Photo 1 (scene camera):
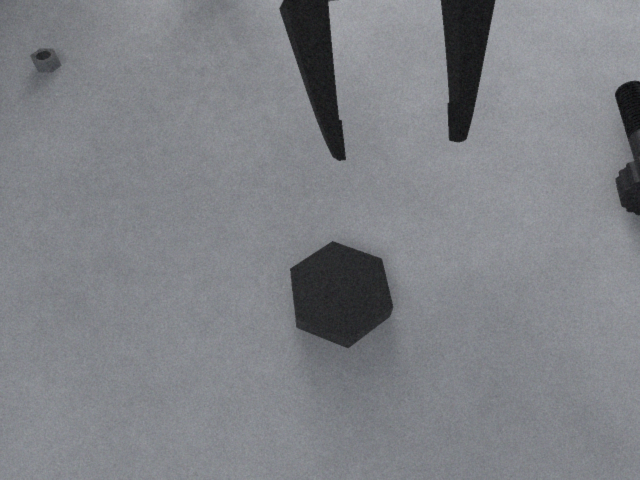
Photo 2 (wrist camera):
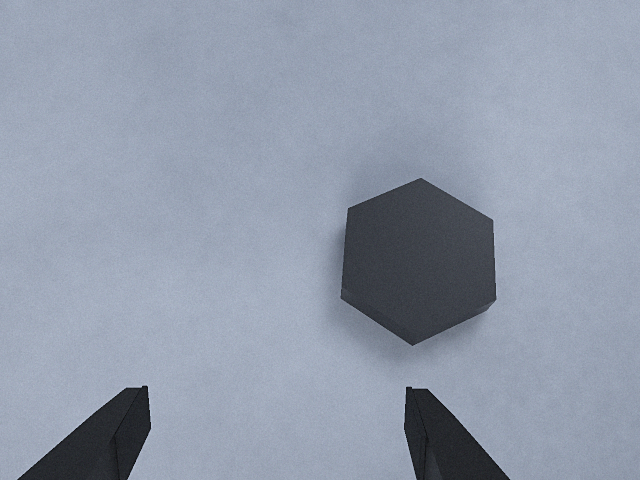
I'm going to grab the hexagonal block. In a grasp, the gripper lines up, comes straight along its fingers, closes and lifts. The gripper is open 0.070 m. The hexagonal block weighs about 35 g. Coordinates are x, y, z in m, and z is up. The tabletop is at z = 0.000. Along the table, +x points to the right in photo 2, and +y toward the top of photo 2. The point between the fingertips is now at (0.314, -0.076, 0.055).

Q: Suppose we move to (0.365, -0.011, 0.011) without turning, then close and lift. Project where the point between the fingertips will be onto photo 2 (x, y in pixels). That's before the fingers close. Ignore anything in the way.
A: (418, 251)

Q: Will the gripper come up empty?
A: No

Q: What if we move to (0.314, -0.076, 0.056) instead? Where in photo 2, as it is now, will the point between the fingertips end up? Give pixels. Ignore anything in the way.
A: (277, 406)

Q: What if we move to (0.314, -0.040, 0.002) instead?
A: (288, 331)

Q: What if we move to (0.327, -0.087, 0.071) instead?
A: (328, 445)

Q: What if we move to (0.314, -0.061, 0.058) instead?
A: (278, 352)

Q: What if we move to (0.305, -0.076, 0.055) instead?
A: (245, 407)

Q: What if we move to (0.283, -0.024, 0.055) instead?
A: (181, 236)
